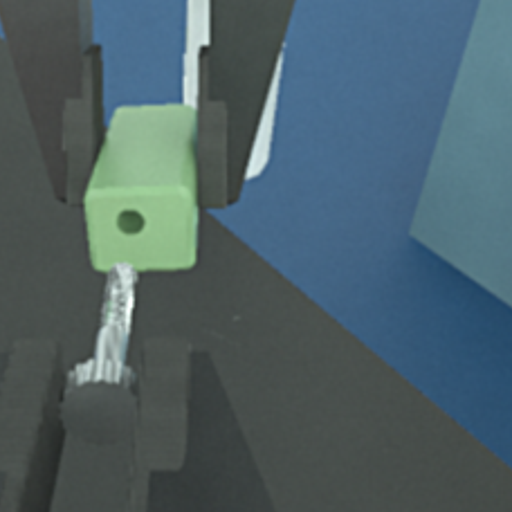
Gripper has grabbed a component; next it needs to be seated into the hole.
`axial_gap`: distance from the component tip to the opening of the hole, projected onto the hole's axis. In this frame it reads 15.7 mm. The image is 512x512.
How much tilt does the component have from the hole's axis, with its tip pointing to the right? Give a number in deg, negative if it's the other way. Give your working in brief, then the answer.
Tip at [122, 273]
30 mm back along its center line: [104, 387]
If it were straight, that would be at [100, 382]
The difference has a component of 5.3 px to the right
At about 6.86 px/mm, that's 5.3 / 6.86 = 0.8 mm
Its tail end leans asin(0.8 / 30) = 2° that way, so its tip points to the left
Answer: -2

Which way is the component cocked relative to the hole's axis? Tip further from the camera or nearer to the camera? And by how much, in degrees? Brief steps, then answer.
If it were straight, the component would be seen about 32° from end-on
It's seen about 34° from end-on
Its tail end leans 34 - 32 = 2° further from the camera, so its tip points nearer to the camera
Answer: Nearer, 2 degrees

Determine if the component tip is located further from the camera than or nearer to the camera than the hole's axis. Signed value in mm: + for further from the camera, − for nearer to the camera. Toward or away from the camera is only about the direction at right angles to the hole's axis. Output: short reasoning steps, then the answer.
Tip at [122, 273], hole at [130, 222]
Gap along the axis ≈ 15.7 mm
Pushed straight in, it lands at [131, 231]
Its miss has a component of 9.2 px further from the camera
Scale that way ≈ 4.44 px/mm
Offset = 9.2 / 4.44 = 2.1 mm
Answer: +2.1

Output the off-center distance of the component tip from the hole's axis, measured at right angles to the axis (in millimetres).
2.1 mm
